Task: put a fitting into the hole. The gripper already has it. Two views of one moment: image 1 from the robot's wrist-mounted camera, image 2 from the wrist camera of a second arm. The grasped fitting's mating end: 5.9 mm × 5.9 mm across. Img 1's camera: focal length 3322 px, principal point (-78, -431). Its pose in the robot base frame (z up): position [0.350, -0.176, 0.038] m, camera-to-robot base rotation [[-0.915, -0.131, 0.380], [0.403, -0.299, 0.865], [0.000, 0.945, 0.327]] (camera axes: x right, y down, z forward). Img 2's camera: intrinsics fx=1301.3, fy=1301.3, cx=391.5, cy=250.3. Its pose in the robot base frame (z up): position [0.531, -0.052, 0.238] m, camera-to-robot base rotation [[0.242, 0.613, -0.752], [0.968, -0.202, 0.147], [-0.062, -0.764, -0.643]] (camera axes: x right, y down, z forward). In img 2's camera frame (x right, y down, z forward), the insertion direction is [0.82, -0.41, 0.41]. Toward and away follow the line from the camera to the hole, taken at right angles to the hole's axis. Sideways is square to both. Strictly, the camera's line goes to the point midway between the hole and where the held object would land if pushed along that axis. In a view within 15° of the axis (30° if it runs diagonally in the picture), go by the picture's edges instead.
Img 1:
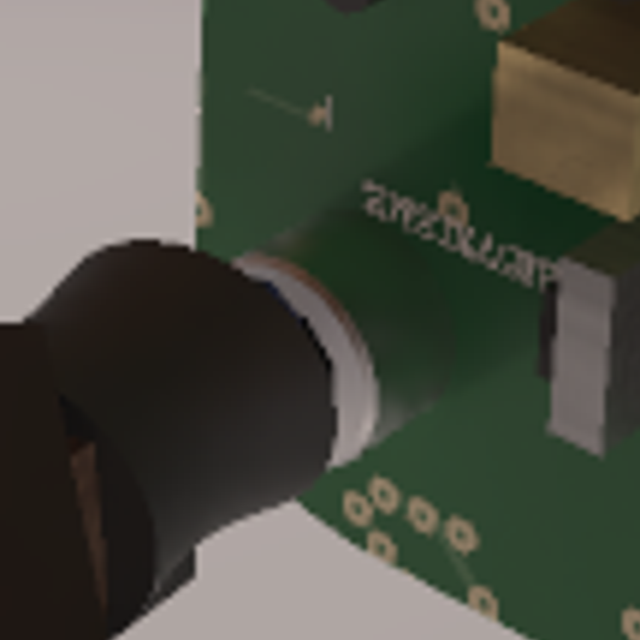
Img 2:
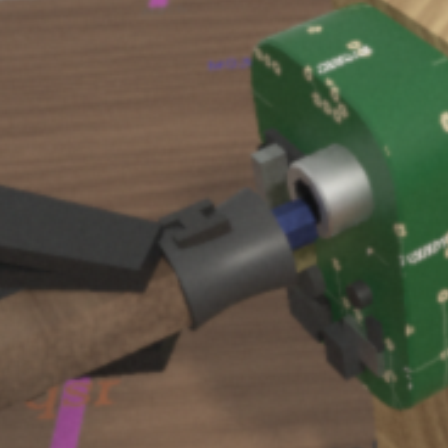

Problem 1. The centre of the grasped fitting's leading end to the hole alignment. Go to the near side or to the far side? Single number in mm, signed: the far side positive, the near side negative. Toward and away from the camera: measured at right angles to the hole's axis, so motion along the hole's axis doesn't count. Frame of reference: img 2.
-0.5
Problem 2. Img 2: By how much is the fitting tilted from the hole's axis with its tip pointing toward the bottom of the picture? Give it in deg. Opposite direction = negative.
1
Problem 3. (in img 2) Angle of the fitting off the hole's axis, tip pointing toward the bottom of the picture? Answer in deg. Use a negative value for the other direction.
1
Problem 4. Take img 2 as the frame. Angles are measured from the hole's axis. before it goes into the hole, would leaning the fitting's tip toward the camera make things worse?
yes
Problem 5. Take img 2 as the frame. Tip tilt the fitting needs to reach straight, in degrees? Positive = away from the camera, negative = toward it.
+6°
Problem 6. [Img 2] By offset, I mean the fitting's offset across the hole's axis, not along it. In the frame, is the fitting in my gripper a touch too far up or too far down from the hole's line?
down
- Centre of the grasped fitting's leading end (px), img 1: (256, 329)
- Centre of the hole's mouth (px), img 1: (282, 365)
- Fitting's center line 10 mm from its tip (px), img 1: (140, 408)
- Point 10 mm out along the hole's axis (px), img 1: (152, 446)
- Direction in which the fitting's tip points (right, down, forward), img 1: [0.63, -0.21, 0.74]
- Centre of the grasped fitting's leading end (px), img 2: (308, 219)
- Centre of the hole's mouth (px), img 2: (307, 201)
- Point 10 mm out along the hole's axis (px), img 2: (244, 231)
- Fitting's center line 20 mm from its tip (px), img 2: (173, 278)
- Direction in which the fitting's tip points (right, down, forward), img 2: [0.86, -0.40, 0.31]
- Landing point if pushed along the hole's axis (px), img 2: (313, 216)
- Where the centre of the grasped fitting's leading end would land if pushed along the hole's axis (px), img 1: (267, 323)
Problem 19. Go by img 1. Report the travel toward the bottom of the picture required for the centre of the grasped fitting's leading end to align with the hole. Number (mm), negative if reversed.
2.1
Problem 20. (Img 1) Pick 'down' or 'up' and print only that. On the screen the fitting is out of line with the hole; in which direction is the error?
up
